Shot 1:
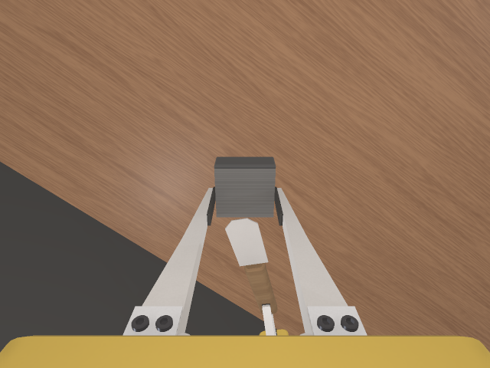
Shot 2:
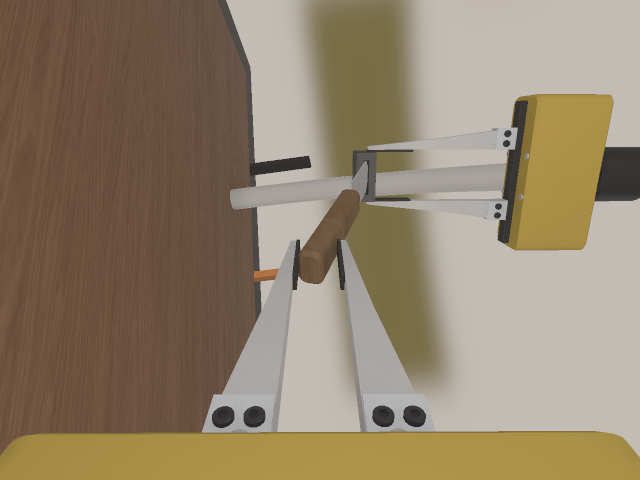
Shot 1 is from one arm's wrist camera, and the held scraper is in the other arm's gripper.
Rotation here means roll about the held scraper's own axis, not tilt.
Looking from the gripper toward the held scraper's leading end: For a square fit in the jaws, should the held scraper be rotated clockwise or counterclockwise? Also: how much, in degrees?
1.8 deg clockwise
